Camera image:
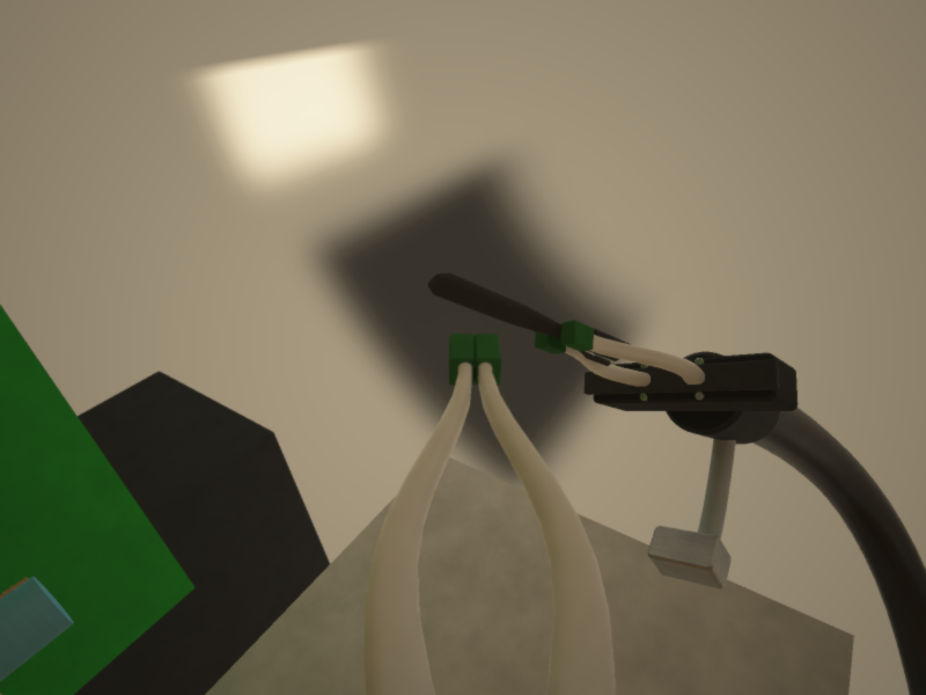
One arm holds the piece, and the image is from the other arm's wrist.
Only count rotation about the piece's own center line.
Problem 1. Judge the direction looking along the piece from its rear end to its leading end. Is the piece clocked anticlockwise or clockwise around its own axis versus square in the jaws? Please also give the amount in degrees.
26° clockwise

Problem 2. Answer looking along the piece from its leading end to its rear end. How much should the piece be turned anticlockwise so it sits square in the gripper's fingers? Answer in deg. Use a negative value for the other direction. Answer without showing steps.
-26

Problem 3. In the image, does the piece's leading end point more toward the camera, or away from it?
Toward
